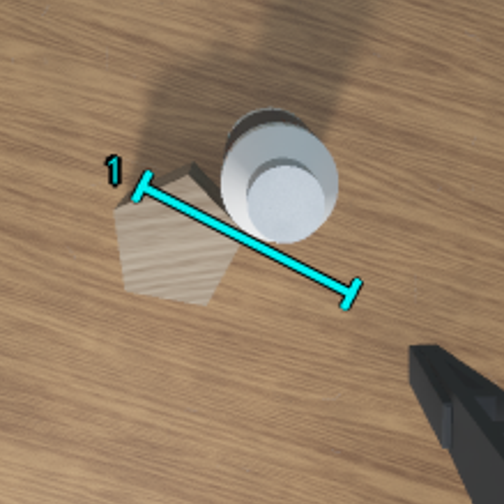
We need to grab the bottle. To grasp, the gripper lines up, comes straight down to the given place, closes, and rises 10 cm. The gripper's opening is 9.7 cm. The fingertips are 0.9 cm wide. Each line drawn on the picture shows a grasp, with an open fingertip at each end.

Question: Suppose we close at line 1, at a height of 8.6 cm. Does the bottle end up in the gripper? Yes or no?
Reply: No
